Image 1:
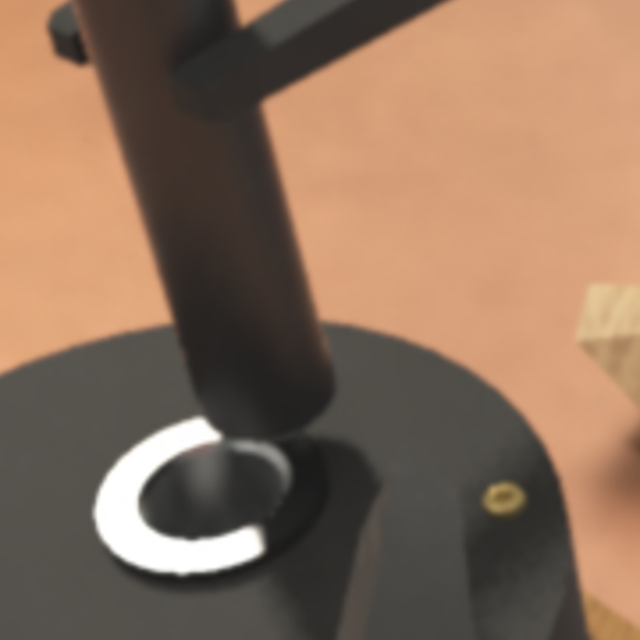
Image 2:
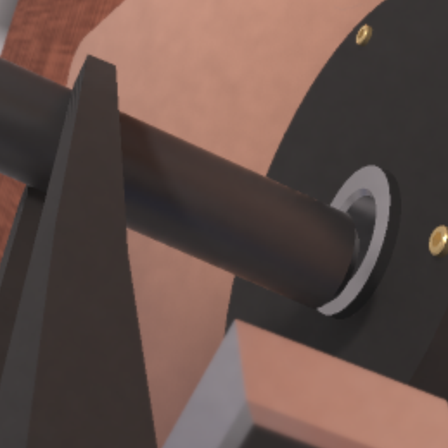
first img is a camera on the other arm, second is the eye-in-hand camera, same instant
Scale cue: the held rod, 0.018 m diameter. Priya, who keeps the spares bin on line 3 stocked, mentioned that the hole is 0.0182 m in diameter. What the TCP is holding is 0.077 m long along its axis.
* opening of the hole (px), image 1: [212, 488]
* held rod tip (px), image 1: [272, 409]
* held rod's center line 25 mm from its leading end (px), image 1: [226, 251]
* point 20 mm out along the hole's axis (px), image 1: [176, 367]
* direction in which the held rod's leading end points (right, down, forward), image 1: [0.17, 0.80, 0.58]
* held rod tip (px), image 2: [338, 264]
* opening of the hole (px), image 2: [348, 238]
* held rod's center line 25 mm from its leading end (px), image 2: [214, 209]
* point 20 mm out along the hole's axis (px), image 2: [255, 199]
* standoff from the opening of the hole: 4.8 mm
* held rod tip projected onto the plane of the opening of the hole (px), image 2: [361, 273]
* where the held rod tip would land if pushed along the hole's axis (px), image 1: [279, 437]

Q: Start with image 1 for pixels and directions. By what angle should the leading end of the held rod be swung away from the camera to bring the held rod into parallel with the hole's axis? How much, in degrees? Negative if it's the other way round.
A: 1

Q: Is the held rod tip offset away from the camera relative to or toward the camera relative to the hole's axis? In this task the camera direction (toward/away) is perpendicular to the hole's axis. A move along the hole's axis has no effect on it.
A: away

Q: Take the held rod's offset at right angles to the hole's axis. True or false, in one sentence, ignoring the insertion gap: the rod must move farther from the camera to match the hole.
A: False, it must not move farther from the camera.

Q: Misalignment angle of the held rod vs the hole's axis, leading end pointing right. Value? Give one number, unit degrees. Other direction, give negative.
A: 1

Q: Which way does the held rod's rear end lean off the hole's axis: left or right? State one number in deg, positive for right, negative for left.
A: -1

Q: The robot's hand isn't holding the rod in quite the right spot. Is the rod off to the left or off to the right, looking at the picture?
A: It's off to the right.

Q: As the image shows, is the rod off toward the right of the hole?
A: Yes

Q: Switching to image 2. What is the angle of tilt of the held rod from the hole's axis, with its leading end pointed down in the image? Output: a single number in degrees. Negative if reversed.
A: 1

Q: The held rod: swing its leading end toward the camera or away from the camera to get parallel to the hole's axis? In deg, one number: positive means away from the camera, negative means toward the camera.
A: -1

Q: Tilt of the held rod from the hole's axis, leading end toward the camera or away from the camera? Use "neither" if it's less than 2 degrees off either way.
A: neither
